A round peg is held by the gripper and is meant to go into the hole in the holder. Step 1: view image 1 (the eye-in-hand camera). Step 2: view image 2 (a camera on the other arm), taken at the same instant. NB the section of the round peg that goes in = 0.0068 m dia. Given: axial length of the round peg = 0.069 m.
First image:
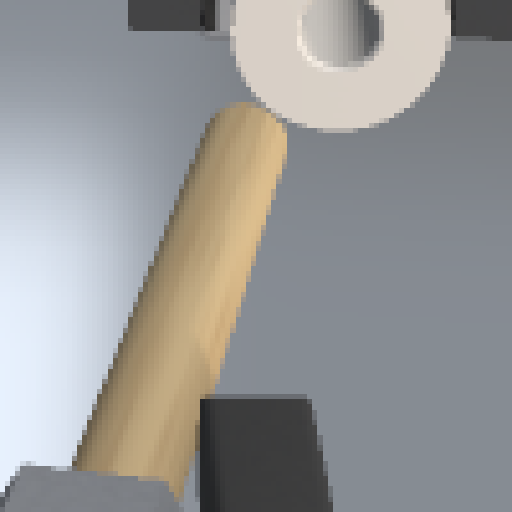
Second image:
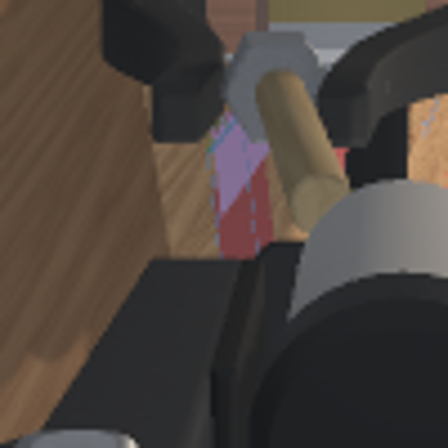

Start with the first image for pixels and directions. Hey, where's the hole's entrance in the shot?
(340, 31)

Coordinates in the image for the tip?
(245, 140)

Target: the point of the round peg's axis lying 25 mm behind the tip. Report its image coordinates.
(195, 284)

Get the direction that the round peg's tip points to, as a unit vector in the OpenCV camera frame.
[0.21, -0.47, 0.86]

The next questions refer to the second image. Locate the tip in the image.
(322, 206)

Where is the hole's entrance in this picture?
(403, 281)

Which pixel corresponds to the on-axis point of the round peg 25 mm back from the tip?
(301, 151)

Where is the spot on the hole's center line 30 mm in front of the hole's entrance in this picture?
(403, 197)

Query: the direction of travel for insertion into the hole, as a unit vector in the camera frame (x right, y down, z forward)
[0.00, 0.20, -0.98]

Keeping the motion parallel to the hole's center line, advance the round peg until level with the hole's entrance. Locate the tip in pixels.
(312, 266)

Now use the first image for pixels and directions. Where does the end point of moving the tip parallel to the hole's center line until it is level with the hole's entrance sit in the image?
(246, 44)

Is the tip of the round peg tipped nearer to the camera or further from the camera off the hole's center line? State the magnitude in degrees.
1° further

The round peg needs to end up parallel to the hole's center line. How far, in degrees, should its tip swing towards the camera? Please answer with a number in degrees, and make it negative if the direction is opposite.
1

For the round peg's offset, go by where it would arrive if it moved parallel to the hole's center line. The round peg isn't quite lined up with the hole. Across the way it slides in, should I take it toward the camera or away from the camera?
toward

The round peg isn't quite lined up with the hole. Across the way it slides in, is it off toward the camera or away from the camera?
away

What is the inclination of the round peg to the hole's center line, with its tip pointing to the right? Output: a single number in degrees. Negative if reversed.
8

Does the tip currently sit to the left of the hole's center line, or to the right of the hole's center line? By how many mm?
8 mm left

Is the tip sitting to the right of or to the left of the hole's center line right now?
Left
